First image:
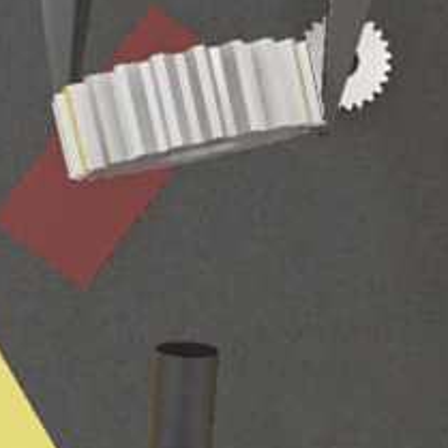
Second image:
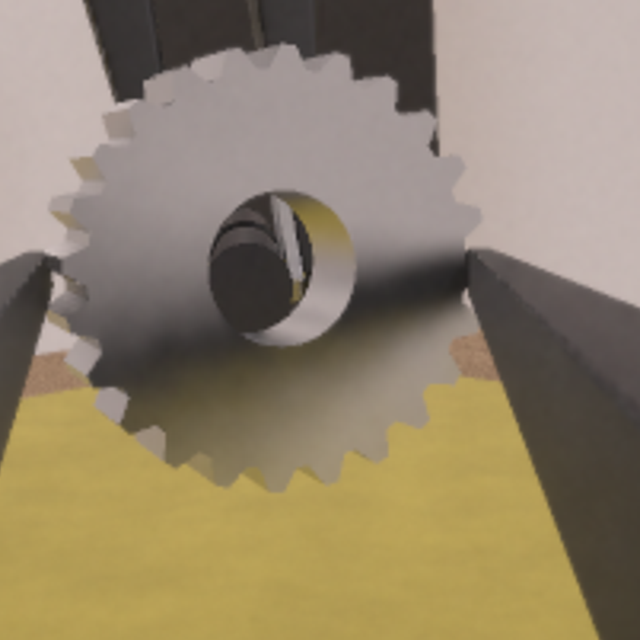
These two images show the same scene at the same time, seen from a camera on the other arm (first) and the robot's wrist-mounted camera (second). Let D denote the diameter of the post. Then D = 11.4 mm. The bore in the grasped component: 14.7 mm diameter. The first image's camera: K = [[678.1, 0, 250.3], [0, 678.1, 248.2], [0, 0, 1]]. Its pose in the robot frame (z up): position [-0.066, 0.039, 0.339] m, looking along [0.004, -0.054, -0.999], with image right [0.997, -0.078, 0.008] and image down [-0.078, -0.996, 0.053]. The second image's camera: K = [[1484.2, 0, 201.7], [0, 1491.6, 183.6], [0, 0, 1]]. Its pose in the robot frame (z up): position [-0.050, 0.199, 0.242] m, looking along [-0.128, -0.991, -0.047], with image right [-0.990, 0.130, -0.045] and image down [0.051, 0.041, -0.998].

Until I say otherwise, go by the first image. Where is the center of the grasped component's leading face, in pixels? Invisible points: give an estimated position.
(199, 152)
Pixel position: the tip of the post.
(187, 349)
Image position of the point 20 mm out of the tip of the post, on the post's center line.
(194, 236)
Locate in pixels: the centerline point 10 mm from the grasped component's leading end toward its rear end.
(186, 92)
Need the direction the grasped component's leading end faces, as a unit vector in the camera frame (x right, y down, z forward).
[0.21, 0.97, 0.08]
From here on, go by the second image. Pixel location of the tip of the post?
(248, 288)
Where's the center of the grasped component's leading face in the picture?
(245, 261)
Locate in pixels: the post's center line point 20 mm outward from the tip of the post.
(249, 301)
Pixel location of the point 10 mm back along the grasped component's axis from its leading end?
(275, 267)
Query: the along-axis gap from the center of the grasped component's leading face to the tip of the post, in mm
34.4 mm
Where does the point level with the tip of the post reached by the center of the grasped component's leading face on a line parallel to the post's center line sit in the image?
(244, 246)
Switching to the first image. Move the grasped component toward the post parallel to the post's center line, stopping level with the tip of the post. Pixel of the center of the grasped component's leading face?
(185, 357)
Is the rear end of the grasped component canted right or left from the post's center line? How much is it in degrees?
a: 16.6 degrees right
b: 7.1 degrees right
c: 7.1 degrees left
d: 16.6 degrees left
d
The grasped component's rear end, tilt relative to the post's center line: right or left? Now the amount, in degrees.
Left, 16.6 degrees
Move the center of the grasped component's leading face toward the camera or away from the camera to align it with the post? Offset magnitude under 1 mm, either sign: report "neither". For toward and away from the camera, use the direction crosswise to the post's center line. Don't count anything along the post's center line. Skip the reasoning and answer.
Away
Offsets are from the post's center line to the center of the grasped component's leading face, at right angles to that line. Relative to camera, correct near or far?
Far
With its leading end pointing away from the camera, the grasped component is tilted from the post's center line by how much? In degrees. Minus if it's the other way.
-1.9
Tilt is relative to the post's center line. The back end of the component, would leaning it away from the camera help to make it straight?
No
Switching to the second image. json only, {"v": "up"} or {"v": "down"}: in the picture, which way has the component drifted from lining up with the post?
{"v": "up"}
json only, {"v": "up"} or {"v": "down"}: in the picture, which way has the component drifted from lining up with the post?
{"v": "up"}
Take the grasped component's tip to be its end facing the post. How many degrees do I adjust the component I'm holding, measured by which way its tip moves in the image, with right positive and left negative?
16.7°
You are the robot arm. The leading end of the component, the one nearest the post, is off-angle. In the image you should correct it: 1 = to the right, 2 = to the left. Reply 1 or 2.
1
